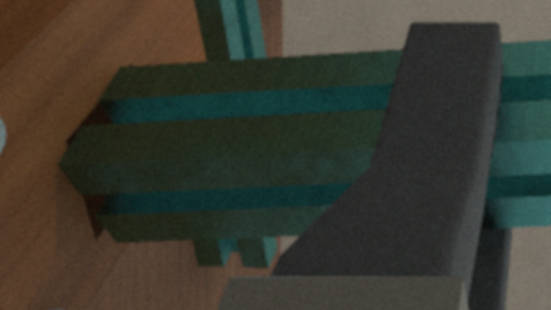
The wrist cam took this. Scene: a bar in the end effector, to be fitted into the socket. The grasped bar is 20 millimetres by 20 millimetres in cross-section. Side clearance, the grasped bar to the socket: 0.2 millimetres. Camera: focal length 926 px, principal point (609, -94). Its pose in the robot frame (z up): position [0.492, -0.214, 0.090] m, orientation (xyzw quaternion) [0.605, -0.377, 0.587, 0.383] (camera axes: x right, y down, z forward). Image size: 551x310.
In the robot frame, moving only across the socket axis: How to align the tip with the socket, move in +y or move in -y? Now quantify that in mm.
-y, 2.1 mm
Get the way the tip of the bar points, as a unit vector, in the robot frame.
[-0.05, -0.13, -0.99]
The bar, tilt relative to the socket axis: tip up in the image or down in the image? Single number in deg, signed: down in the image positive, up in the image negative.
4
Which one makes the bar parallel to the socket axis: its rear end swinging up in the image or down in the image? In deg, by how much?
Down, 4 deg
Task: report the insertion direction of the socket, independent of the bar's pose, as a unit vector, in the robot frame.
[0.00, 0.00, -1.00]
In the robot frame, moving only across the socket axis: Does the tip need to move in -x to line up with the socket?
No
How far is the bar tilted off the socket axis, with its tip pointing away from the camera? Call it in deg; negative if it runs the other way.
7
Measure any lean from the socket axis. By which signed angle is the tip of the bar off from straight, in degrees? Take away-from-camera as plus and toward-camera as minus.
+7°
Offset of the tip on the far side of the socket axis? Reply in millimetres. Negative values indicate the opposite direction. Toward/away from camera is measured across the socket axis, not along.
-2.2
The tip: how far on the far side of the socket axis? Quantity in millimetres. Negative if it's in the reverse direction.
-2.2
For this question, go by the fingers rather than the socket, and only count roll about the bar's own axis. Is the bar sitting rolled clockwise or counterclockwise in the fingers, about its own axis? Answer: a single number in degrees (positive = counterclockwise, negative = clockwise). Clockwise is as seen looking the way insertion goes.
0
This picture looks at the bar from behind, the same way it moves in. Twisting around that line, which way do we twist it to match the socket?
Clockwise.
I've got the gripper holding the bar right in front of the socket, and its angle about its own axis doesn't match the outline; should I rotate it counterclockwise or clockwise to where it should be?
Rotate it 11° clockwise.
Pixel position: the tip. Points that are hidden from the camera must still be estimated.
(117, 153)
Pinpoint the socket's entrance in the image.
(114, 149)
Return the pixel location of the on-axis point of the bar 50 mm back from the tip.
(411, 138)
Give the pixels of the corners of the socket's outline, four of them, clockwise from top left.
(131, 62), (155, 156), (96, 241), (65, 141)
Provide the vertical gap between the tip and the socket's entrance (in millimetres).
1.9 mm
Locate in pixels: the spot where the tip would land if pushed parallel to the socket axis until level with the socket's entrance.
(106, 153)
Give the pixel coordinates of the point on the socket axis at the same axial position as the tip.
(125, 149)
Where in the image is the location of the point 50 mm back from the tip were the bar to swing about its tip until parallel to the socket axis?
(420, 161)
